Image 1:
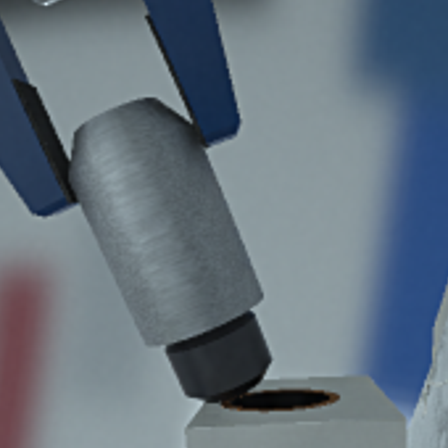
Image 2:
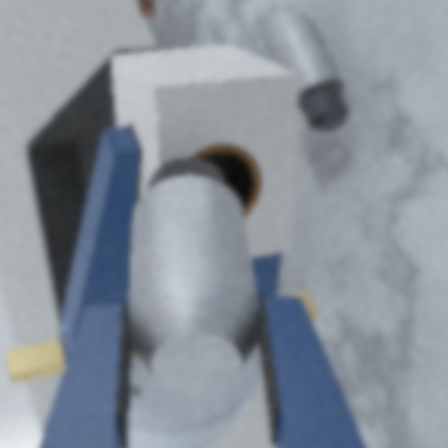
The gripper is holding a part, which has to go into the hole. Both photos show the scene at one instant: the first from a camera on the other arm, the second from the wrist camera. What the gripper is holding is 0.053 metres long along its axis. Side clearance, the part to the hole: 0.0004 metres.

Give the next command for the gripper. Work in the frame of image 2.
Swing the part's rear end 15° to the right and 13° toward the top of the picture, pivoting on its tip. Move the part 8.7 mm to the right and 2.2 mm toward the bottom of the picture. Then slide it straight in.
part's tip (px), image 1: (232, 387)
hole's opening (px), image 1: (279, 399)
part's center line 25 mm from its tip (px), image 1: (179, 261)
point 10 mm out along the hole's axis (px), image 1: (276, 343)
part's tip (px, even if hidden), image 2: (186, 184)
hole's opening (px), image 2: (219, 188)
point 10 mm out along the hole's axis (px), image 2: (235, 204)
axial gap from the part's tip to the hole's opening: 2.2 mm
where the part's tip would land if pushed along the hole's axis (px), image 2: (183, 181)
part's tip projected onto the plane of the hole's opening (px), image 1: (233, 398)

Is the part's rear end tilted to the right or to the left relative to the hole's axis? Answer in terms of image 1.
left
